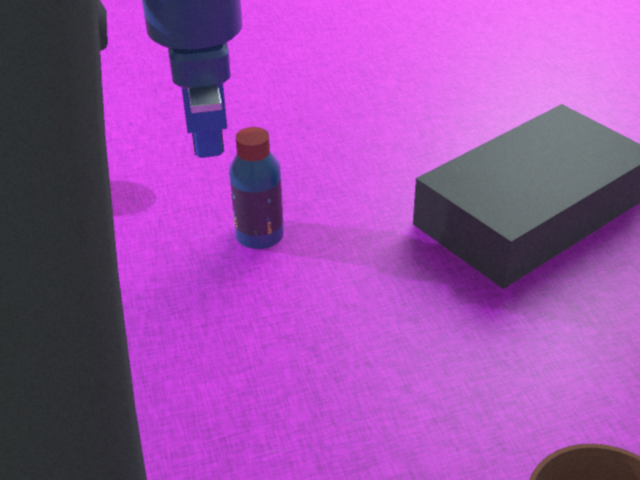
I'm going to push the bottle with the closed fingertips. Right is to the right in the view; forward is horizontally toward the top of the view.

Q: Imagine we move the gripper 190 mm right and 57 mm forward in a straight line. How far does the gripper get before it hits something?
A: About 10 mm
